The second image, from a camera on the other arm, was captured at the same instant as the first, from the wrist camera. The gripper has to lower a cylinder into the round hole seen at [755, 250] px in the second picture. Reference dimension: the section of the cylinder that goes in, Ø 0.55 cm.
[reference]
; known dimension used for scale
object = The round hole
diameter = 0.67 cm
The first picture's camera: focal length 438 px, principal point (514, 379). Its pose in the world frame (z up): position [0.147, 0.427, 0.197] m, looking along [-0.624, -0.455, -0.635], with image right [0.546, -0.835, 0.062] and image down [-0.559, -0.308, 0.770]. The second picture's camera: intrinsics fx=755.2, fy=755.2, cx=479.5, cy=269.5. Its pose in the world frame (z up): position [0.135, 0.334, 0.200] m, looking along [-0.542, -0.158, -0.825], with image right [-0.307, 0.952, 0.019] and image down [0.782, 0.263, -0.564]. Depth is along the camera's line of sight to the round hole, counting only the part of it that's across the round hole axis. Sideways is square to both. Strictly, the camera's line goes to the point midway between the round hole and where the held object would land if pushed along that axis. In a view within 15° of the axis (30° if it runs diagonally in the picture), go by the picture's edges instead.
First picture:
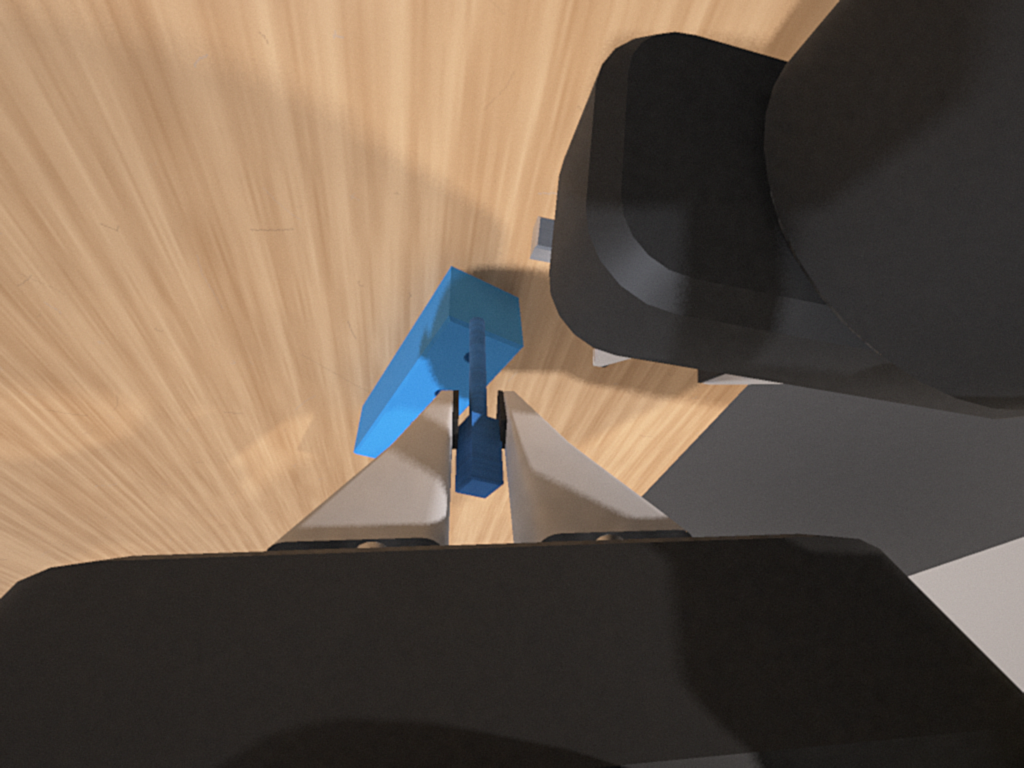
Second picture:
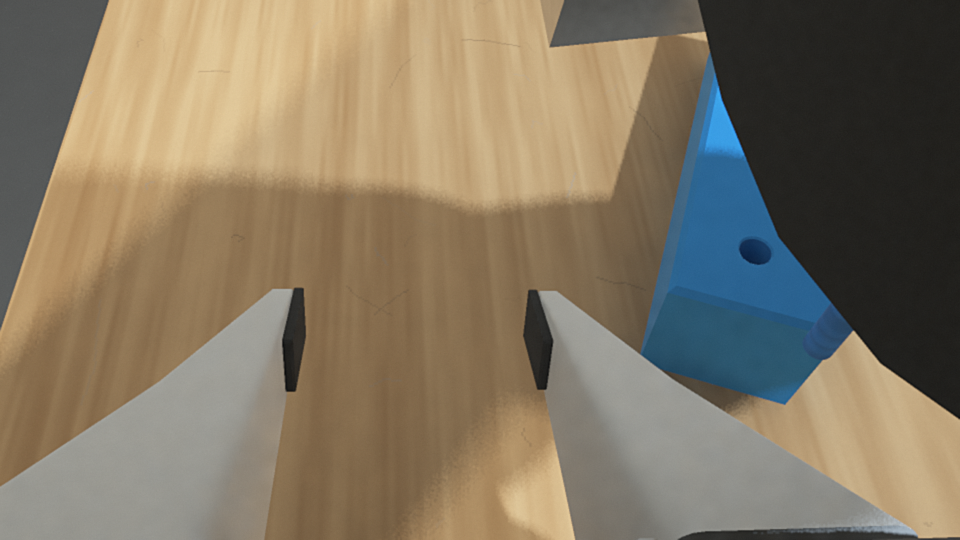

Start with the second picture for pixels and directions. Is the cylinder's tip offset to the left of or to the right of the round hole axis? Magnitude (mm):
19.0 mm right
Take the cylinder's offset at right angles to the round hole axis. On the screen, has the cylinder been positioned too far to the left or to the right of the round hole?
It has been positioned too far to the right.
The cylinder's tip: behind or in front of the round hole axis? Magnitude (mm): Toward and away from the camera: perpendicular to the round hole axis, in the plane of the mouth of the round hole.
18.8 mm in front
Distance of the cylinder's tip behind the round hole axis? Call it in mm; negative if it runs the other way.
-18.8
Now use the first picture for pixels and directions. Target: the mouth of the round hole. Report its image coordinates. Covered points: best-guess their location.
(472, 358)
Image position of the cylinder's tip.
(477, 321)
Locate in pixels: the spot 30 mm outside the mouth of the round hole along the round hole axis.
(472, 418)
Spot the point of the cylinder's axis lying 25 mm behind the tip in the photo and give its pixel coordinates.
(477, 375)
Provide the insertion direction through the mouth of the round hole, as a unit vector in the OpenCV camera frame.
[-0.06, -0.77, 0.64]
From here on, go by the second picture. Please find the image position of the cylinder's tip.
(817, 347)
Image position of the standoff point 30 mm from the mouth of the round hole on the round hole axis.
(810, 150)
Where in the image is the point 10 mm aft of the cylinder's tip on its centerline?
(840, 319)
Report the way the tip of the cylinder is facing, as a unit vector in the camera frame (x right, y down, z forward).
[-0.02, 0.56, 0.83]
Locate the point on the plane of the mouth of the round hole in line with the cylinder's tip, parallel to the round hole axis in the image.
(803, 365)
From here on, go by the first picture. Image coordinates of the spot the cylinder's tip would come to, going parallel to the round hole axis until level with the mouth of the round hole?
(477, 308)
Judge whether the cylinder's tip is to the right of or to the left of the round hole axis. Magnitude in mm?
2.0 mm right
